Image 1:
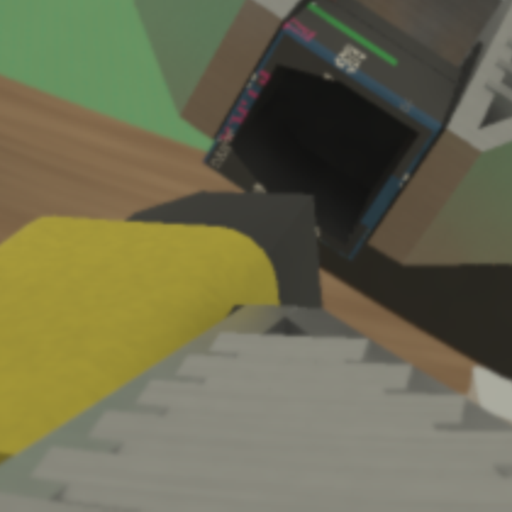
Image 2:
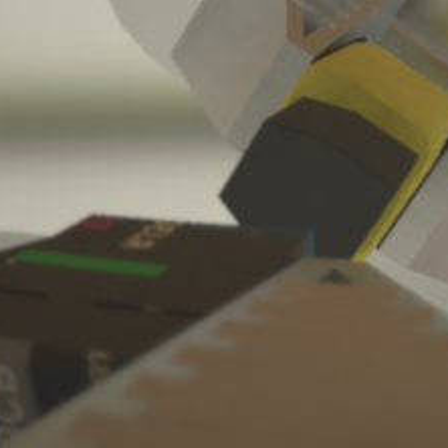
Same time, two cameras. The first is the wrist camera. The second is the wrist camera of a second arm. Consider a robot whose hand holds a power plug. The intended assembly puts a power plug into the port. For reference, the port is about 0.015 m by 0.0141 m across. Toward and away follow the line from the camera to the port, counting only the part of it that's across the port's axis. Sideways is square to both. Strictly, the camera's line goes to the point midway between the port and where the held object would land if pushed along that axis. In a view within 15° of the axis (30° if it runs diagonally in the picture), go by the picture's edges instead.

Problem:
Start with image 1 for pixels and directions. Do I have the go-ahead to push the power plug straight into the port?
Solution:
No. Turn the power plug 35° clockwise, as seen from its back end. Shift the power plug 1.7 mm right and 2.5 mm toward the top of the picture. Then guide it straight in.
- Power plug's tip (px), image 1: [229, 275]
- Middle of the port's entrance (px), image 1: [316, 147]
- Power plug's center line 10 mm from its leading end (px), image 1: [186, 329]
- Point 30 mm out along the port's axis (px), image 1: [228, 275]
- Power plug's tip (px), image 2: [299, 202]
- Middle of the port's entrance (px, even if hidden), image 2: [210, 326]
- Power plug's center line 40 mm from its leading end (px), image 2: [373, 126]
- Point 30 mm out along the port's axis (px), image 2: [316, 216]
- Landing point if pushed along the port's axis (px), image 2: [205, 289]
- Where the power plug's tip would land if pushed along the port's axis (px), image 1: [300, 171]
